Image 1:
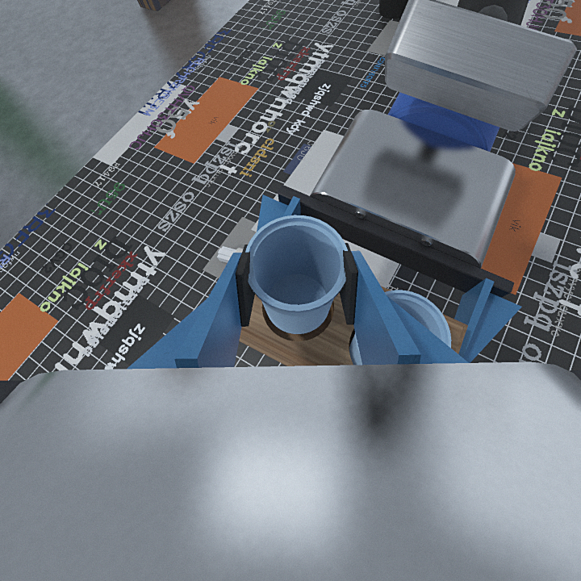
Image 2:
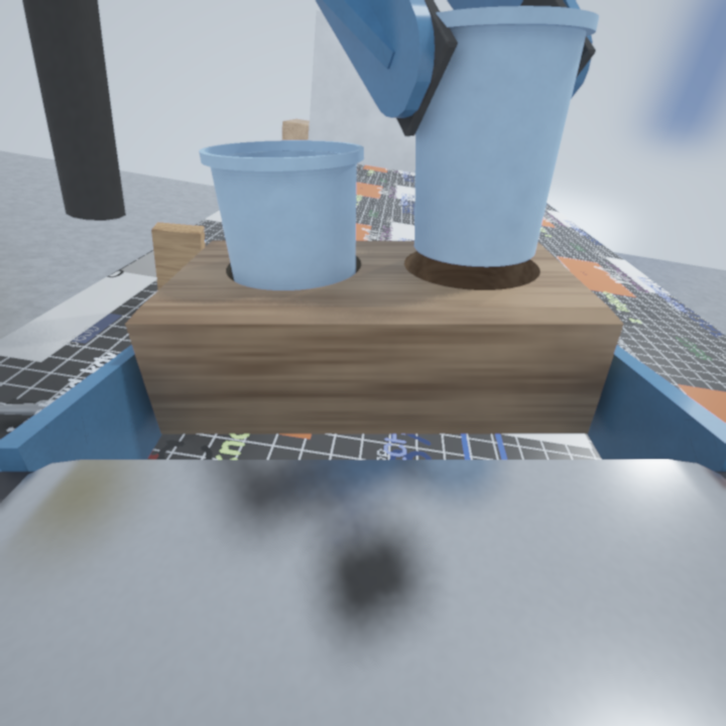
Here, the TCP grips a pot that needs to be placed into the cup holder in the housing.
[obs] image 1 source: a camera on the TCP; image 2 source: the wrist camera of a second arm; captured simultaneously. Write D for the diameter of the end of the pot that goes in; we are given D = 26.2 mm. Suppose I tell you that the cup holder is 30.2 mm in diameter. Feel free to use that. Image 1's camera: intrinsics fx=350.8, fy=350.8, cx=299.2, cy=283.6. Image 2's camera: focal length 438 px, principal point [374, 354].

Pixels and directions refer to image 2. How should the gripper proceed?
It's lined up and straight, so slide it straight in.
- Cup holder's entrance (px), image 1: [298, 305]
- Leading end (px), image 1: [297, 302]
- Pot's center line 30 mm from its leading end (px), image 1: [297, 273]
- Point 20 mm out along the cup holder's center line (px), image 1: [297, 288]
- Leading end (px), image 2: [473, 246]
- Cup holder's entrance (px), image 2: [470, 264]
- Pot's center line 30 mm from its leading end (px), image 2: [492, 88]
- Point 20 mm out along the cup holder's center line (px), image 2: [481, 169]
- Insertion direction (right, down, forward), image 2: [0.00, 0.86, 0.52]
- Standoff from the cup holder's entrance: 4.1 mm
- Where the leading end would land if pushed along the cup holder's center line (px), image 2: [471, 264]
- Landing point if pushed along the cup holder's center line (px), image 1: [297, 305]

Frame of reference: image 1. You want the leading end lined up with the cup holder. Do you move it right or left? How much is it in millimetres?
Right, 0.1 mm
